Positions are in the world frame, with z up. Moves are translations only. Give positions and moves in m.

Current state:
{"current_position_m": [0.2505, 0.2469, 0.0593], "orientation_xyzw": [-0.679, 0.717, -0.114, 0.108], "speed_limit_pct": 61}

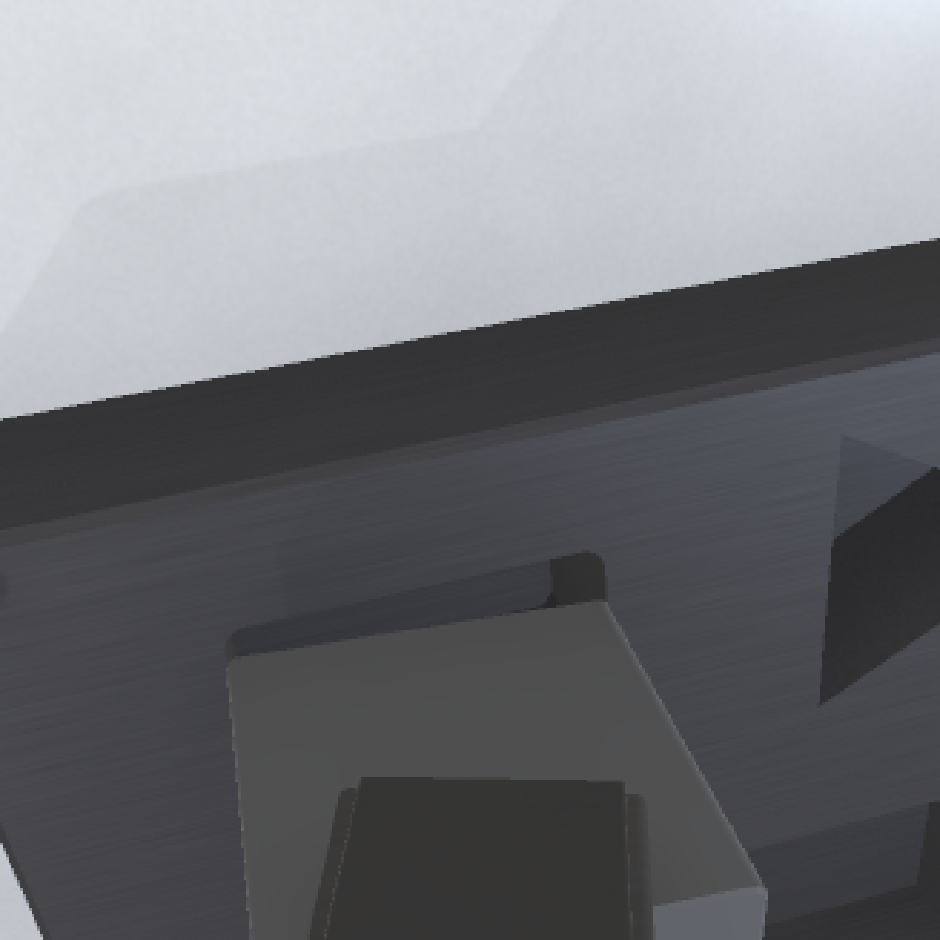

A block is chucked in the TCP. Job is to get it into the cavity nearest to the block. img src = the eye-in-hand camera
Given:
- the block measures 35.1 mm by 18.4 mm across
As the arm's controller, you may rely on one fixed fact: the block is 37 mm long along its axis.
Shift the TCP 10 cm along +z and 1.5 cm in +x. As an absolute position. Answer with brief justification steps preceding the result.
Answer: Now at [0.2505, 0.2469, 0.0593]
Move by [0.0150, 0.0000, 0.1000]
x: 0.2505 + 0.0150 = 0.2655
y: 0.2469 + 0.0000 = 0.2469
z: 0.0593 + 0.1000 = 0.1593
Answer: [0.2655, 0.2469, 0.1593]
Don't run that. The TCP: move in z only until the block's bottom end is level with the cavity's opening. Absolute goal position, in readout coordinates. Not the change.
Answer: [0.2505, 0.2469, 0.0518]
